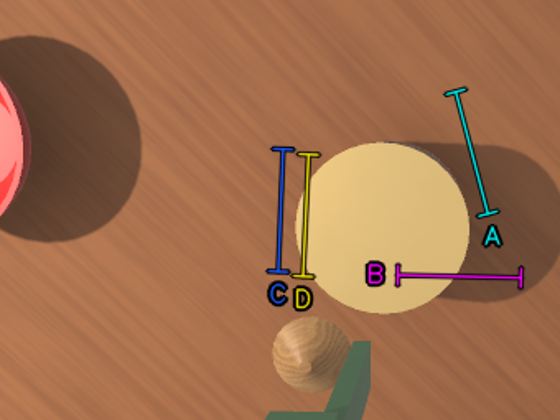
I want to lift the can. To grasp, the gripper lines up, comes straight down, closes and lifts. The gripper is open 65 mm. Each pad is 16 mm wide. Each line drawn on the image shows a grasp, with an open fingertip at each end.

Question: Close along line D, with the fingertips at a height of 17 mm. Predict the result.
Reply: It slips out as the fingers close.
